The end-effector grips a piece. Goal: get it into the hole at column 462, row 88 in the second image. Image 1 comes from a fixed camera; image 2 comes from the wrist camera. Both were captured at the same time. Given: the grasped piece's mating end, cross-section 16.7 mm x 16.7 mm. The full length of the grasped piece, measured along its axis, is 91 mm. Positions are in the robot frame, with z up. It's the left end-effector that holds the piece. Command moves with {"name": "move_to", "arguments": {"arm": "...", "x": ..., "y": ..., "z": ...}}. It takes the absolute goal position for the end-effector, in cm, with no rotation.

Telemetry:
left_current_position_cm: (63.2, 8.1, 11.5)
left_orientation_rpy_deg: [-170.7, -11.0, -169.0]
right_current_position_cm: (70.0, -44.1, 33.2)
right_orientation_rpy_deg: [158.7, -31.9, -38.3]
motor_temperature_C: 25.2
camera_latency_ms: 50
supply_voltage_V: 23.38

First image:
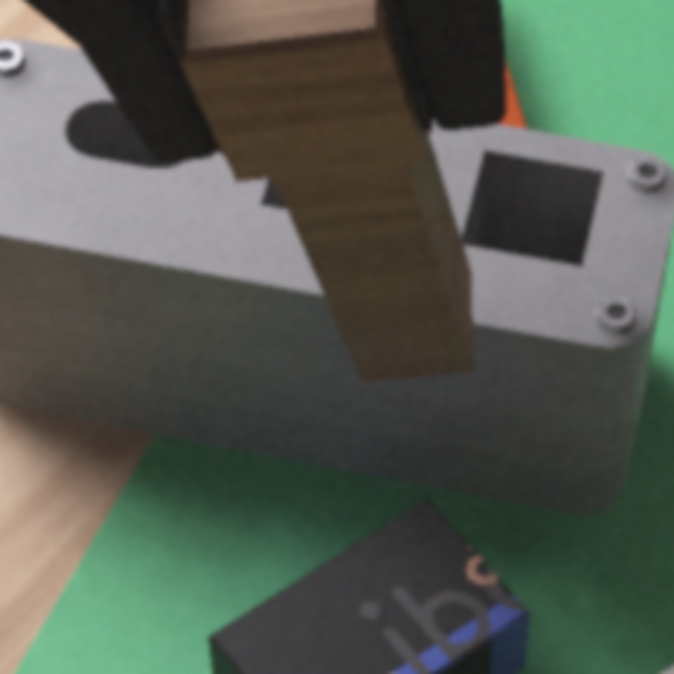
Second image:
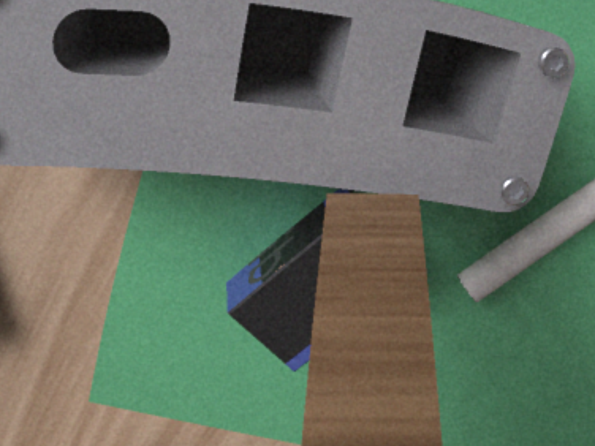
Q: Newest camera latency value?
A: 50 ms

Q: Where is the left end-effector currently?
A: (63.2, 8.1, 11.5)
